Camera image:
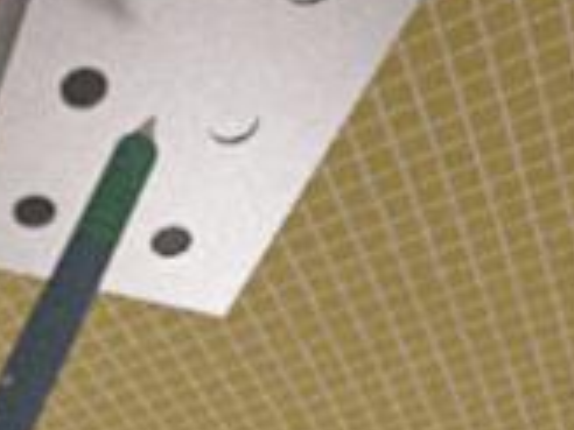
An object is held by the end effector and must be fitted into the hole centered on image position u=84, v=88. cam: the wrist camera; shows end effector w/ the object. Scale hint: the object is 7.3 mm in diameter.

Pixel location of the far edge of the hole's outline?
[87, 109]
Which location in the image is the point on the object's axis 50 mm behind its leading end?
[58, 316]
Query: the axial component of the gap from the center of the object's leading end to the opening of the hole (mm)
10.5 mm
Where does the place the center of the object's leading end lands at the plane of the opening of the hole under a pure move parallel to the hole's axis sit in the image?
[147, 81]
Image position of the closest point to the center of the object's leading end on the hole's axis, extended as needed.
[87, 124]
